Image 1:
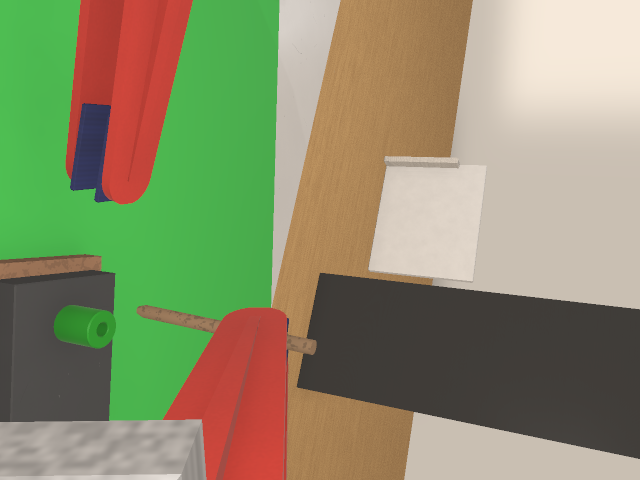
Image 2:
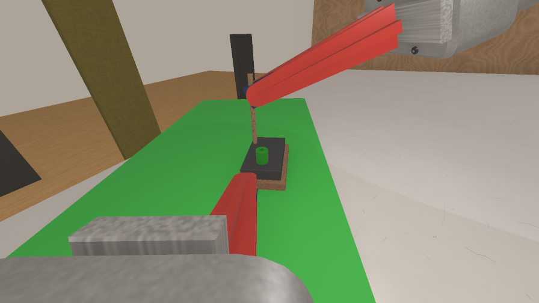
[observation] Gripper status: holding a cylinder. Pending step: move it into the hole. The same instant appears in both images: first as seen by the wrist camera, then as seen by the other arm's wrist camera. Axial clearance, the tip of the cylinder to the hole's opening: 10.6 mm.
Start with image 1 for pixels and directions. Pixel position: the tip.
[139, 310]
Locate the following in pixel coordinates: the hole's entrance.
[102, 329]
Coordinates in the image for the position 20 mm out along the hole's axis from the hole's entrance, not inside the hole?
[152, 339]
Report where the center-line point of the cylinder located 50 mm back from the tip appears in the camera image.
[276, 339]
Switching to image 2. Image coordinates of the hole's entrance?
[261, 149]
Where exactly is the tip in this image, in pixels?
[255, 143]
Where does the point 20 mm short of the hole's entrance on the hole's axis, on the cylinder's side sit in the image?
[260, 131]
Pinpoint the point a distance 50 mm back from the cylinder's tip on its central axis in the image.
[251, 88]
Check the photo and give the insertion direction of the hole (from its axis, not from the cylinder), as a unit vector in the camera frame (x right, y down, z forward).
[0.04, 0.85, 0.52]
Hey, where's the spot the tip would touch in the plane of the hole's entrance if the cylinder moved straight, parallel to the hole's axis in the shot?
[256, 153]
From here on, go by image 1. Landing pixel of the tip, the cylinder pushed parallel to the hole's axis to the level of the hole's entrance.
[113, 305]
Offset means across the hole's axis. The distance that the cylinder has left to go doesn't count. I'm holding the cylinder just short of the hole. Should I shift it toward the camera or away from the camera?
I should shift it toward the camera.
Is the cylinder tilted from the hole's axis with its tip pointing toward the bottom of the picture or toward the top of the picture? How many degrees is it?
Up, 2°
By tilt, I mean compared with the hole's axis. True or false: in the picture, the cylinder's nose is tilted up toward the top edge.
True
